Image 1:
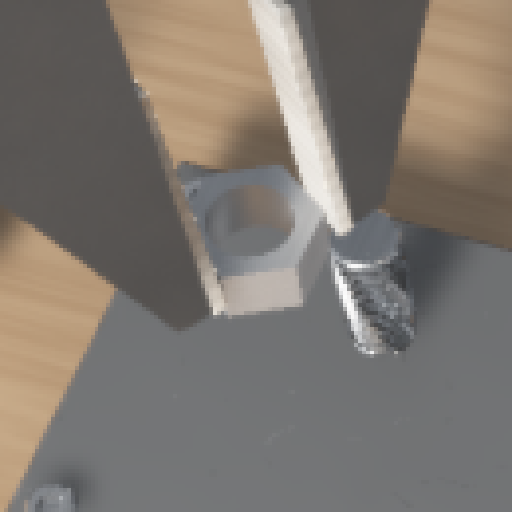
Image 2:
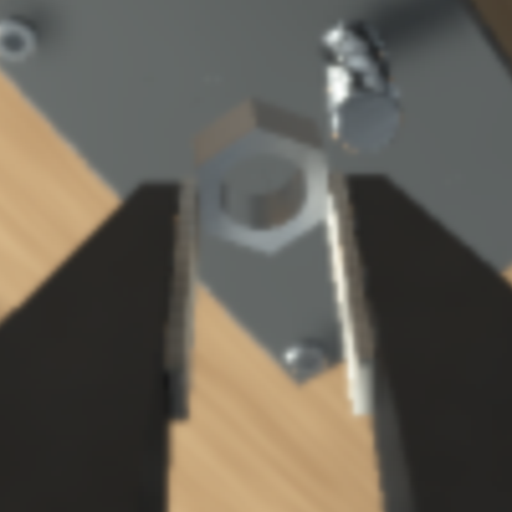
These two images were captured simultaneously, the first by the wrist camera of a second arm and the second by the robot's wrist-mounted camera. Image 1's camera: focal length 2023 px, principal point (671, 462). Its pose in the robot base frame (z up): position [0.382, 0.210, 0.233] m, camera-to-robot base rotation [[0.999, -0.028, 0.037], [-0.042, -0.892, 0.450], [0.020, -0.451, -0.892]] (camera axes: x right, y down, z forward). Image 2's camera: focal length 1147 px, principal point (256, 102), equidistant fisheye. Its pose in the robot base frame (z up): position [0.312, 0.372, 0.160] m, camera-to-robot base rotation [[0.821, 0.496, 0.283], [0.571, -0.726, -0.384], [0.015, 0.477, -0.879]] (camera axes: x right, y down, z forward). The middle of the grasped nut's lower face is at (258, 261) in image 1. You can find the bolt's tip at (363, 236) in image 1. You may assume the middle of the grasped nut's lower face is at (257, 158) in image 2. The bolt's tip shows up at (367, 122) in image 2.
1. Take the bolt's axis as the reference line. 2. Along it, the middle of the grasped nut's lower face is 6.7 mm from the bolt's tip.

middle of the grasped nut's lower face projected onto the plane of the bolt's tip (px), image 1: (268, 296)
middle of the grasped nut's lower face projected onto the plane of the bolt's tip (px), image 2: (256, 126)
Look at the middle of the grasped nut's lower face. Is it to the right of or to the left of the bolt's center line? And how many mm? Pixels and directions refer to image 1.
left, 11 mm
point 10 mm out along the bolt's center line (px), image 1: (352, 182)
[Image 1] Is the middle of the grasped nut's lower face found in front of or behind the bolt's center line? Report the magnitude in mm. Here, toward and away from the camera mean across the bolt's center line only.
in front, 5 mm
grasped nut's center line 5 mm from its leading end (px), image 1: (252, 231)
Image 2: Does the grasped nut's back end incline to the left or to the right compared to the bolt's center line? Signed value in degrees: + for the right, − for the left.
+4
